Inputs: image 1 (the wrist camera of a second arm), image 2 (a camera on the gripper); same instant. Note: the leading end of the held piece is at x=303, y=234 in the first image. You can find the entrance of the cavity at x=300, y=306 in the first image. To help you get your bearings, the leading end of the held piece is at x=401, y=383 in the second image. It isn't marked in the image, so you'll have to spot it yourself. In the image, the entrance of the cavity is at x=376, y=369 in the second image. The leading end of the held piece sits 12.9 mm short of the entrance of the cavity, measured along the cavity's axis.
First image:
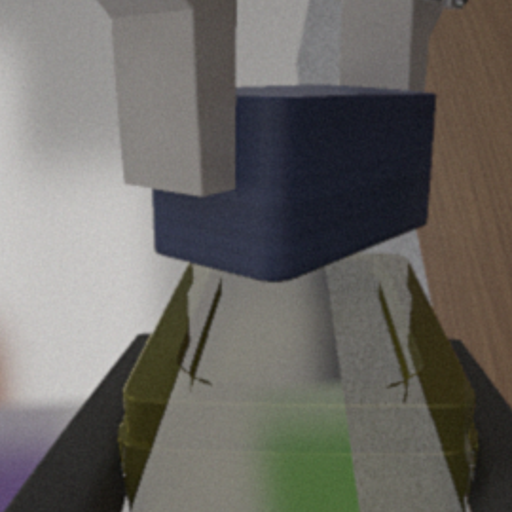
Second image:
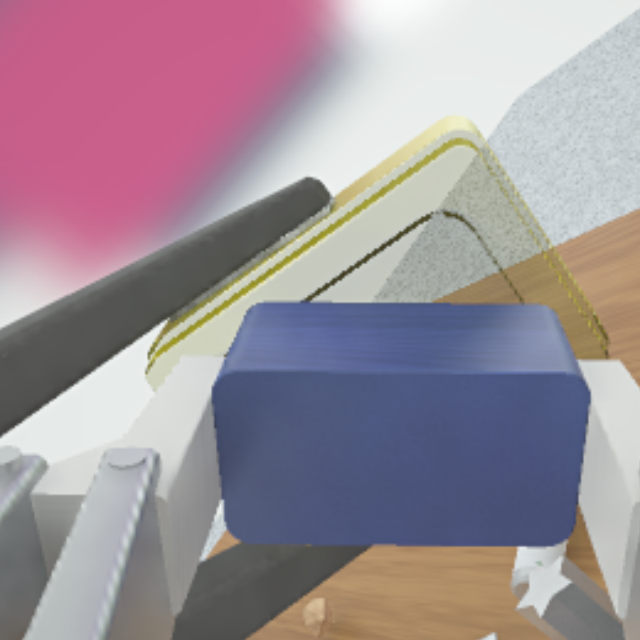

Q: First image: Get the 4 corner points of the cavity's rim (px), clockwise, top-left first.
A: x=224, y=259, x=376, y=262, x=416, y=379, x=182, y=375

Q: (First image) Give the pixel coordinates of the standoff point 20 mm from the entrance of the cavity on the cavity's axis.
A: x=302, y=205

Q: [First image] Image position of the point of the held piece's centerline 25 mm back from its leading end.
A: x=306, y=107

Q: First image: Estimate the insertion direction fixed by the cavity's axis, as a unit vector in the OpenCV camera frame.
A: [-0.03, 0.91, 0.40]

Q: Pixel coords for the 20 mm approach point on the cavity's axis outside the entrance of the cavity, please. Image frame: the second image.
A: x=372, y=417

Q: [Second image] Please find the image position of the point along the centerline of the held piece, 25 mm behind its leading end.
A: x=400, y=452

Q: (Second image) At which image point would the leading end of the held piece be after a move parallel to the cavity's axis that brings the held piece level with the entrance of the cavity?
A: x=401, y=354

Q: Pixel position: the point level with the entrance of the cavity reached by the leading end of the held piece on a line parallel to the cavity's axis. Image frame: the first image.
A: x=301, y=295

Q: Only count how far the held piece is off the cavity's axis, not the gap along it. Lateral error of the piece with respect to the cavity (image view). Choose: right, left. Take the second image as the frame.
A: Right

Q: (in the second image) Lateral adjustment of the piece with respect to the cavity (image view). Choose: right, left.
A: Left

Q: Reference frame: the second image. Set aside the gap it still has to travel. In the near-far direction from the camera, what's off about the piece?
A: It's too near the camera.

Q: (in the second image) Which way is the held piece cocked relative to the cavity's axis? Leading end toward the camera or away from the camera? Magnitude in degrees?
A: 0 deg

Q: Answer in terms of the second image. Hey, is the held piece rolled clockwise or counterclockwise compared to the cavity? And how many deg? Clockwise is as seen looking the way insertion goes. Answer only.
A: Clockwise, 36 deg

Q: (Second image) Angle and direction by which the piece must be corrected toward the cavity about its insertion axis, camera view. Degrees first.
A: 36° counterclockwise
